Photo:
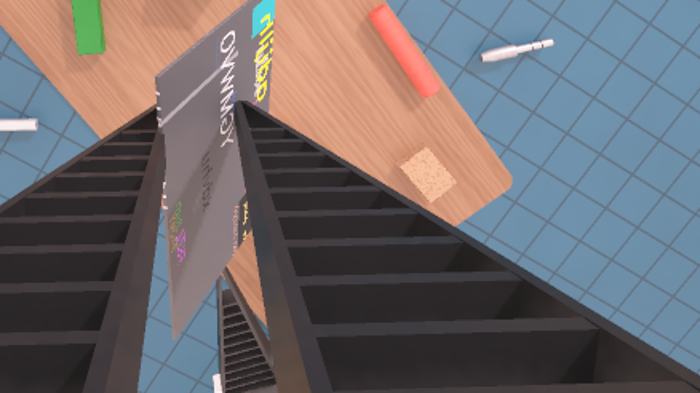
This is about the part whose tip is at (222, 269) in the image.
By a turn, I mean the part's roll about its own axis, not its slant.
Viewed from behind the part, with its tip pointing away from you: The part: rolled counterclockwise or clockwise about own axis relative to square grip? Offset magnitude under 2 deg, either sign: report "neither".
Clockwise
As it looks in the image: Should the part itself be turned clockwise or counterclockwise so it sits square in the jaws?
Counterclockwise
